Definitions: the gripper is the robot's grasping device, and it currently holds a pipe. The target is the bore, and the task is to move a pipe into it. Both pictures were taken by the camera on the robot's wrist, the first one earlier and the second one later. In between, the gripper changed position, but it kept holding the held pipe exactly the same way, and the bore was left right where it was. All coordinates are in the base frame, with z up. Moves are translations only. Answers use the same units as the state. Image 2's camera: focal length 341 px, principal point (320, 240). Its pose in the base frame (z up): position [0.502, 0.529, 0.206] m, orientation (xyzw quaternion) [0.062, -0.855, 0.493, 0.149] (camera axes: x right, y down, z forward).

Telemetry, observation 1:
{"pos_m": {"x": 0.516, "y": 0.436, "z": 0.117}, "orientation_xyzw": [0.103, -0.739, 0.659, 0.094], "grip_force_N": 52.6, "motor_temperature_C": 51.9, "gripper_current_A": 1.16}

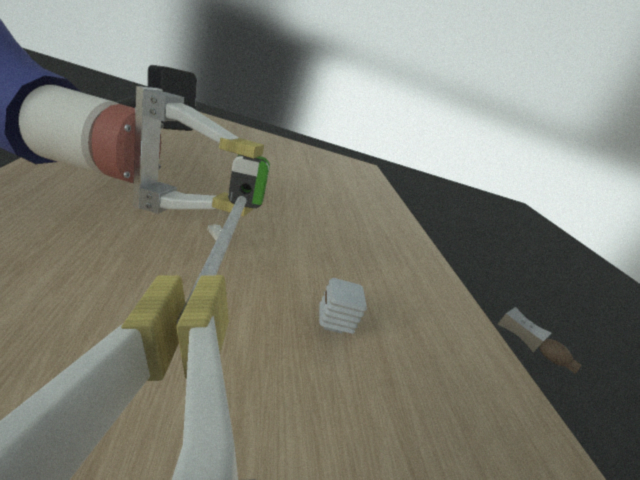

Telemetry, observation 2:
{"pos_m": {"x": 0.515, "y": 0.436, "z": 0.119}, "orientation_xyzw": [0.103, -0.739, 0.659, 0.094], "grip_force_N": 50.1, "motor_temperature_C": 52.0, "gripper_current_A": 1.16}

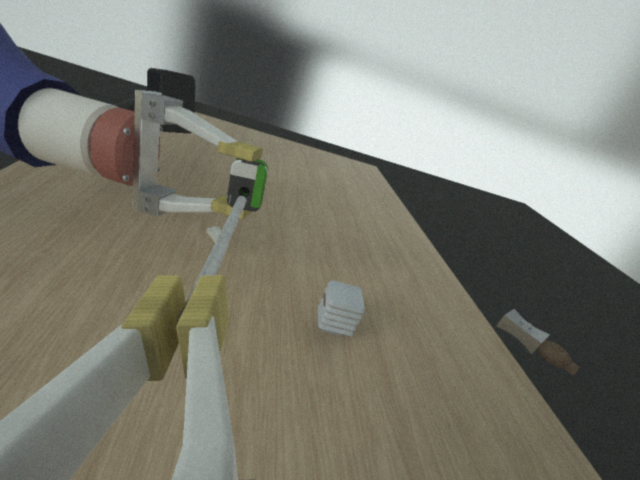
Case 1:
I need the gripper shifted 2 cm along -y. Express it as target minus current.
{"x": 0.000, "y": -0.020, "z": 0.000}
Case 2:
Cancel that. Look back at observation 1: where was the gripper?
{"x": 0.516, "y": 0.436, "z": 0.117}
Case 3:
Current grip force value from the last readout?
50.1 N
